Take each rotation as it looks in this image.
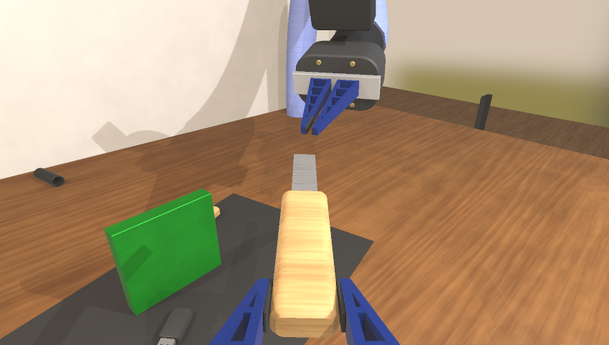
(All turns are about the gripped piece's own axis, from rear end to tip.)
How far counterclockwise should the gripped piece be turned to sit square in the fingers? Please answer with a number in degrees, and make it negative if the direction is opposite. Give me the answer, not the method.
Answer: +2
